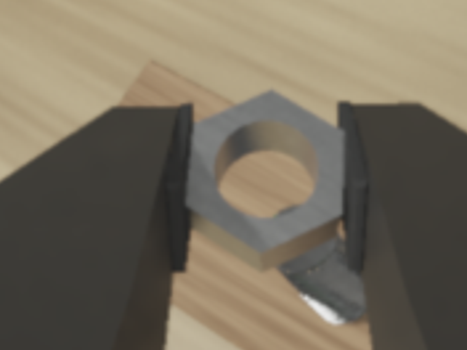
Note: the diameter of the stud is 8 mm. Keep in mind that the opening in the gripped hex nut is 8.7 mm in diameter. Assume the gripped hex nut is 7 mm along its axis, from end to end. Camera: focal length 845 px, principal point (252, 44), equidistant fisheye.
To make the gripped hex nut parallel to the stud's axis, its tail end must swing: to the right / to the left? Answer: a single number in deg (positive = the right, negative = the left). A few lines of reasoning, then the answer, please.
Leading end at (266, 195)
10 mm back along its center line: (266, 153)
If it were straight, that would be at (236, 154)
The difference has a component of 29.3 px to the right
At about 12.16 px/mm, that's 29.3 / 12.16 = 2.4 mm
Its tail end leans asin(2.4 / 10) = 14° that way, so its leading end points to the left
So: -14
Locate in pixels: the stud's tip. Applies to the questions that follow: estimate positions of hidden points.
(298, 237)
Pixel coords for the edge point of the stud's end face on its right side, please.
(334, 234)
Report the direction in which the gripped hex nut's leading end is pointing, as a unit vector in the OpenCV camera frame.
[0.02, 0.50, 0.87]
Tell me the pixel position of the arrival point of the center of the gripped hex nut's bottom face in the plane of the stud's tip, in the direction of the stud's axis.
(297, 236)
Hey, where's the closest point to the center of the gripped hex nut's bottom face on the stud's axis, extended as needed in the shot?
(267, 196)
